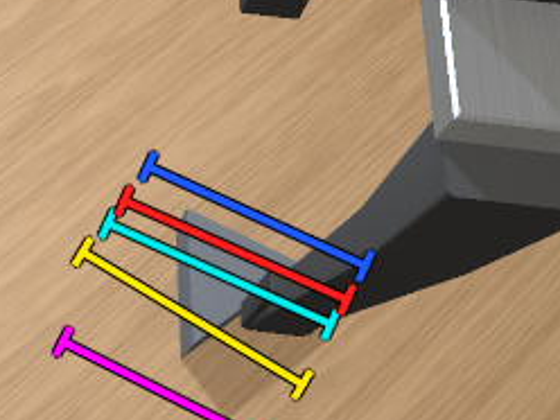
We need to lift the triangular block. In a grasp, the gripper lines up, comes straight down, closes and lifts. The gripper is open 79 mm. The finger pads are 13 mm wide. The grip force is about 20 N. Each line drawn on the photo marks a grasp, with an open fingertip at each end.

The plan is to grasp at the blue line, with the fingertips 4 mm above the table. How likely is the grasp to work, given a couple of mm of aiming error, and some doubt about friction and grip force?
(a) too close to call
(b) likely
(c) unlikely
c
